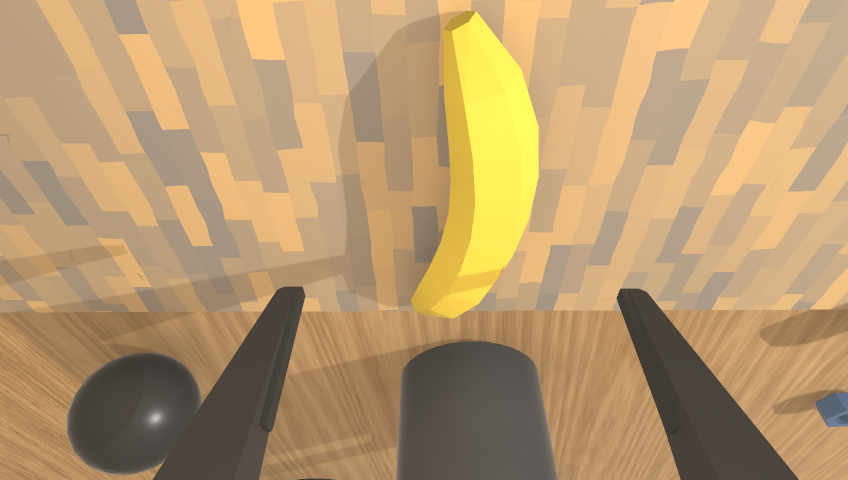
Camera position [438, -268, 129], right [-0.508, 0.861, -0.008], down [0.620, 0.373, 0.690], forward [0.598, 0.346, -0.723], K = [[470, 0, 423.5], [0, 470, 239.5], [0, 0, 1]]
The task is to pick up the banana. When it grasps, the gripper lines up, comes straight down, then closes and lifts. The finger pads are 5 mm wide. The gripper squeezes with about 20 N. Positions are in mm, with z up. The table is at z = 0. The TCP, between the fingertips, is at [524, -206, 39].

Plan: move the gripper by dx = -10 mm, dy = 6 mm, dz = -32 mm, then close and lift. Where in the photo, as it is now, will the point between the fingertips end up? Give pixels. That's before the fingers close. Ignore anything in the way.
[487, 207]

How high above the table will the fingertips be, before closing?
8 mm

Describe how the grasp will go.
It's held firmly, and lifts cleanly.
